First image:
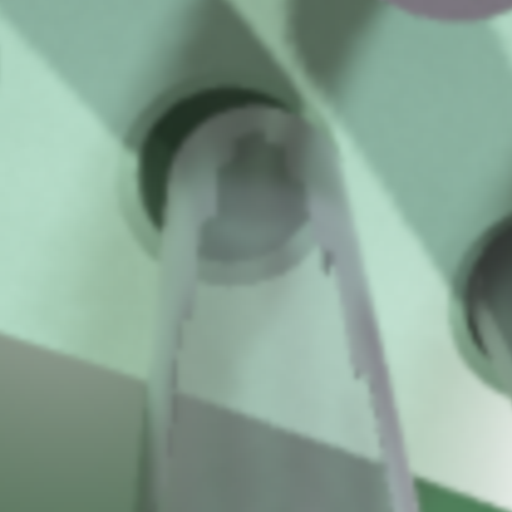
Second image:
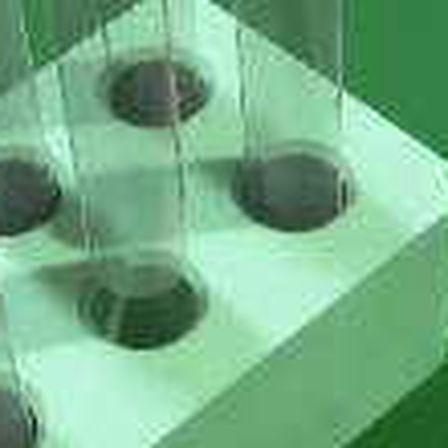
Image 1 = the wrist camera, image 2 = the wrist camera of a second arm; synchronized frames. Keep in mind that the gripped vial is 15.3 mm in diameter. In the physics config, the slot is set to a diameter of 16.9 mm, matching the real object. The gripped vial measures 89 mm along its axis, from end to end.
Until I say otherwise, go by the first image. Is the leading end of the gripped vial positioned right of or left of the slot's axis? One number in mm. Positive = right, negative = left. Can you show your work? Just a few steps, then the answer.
Tip at [257, 188], slot at [229, 180]
Gap along the axis ≈ 6.3 mm
Pushed straight in, it lands at [254, 170]
Its miss has a component of 24.0 px right
Scale that way ≈ 11.14 px/mm
Offset = 24.0 / 11.14 = 2.2 mm
So: 2.2

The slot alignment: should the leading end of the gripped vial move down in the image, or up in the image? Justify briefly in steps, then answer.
Tip at [257, 188], slot at [229, 180]
Gap along the axis ≈ 6.3 mm
Pushed straight in, it lands at [254, 170]
Its miss has a component of 10.2 px up in the image
Scale that way ≈ 10.56 px/mm
Offset = 10.2 / 10.56 = 1.0 mm
So: down

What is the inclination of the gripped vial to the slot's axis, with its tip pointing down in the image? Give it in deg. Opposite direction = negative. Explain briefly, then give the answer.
Tip at [257, 188]
50 mm back along its center line: [270, 420]
If it were straight, that would be at [295, 400]
The difference has a component of 21.2 px down in the image
At about 15.25 px/mm, that's 21.2 / 15.25 = 1.4 mm
Its tail end leans asin(1.4 / 50) = 2° that way, so its tip points up in the image
So: -2
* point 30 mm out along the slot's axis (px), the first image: [242, 281]
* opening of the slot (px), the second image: [143, 299]
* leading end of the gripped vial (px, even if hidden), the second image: [140, 261]
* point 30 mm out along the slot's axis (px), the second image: [124, 167]
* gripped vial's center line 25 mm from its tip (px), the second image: [126, 153]
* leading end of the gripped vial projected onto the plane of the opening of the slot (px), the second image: [143, 287]
